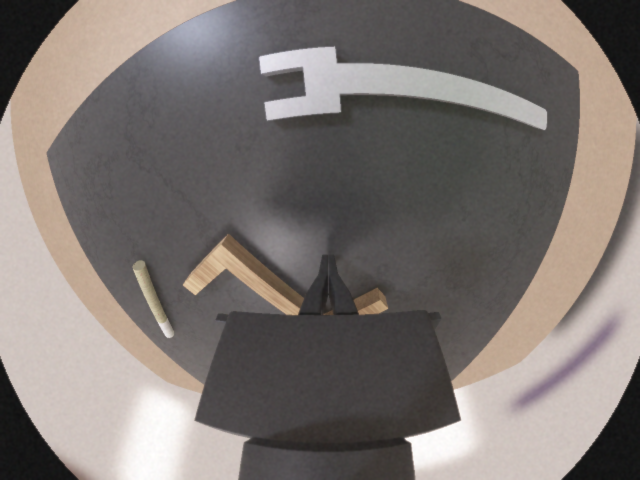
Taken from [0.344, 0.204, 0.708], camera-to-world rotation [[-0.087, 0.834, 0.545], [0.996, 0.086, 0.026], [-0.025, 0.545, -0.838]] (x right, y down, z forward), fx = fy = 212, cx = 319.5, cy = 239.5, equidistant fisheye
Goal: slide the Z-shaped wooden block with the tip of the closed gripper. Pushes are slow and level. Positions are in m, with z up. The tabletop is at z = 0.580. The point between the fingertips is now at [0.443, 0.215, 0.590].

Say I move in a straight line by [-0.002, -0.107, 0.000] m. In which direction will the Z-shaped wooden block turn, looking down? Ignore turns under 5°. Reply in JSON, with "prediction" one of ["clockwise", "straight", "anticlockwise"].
{"prediction": "anticlockwise"}

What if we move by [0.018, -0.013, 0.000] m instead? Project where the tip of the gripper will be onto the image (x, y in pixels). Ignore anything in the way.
[308, 282]
